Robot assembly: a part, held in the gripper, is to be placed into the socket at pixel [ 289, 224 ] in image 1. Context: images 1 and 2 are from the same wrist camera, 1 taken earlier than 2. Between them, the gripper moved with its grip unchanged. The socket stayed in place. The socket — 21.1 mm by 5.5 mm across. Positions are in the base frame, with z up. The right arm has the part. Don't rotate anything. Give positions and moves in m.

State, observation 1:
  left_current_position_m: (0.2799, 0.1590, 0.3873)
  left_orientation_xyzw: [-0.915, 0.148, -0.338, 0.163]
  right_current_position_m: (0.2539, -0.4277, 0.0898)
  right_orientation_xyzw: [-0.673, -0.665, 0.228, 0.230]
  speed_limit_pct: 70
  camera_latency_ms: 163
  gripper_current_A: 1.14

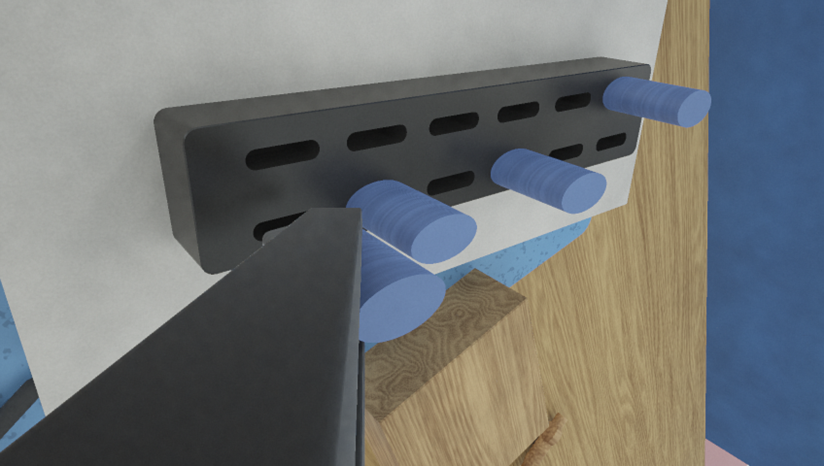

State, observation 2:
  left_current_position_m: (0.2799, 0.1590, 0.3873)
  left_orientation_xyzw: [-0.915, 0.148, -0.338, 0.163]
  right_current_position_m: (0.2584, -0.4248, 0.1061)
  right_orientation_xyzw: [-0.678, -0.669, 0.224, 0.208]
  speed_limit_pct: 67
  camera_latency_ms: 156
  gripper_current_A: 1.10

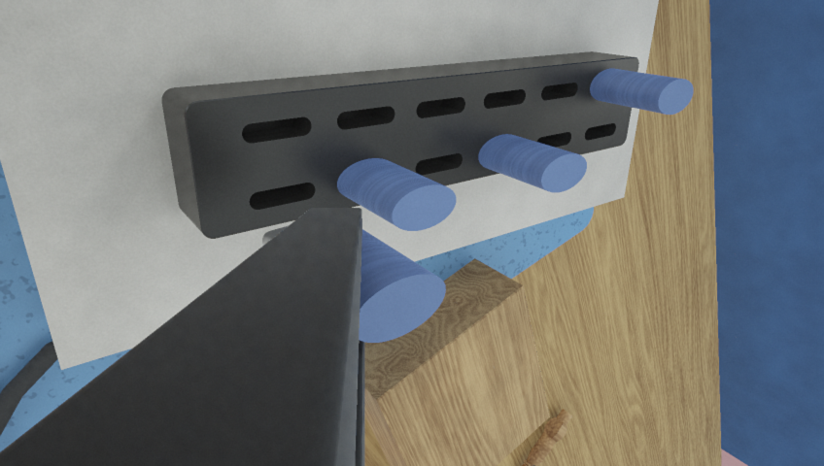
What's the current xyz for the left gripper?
(0.2799, 0.1590, 0.3873)
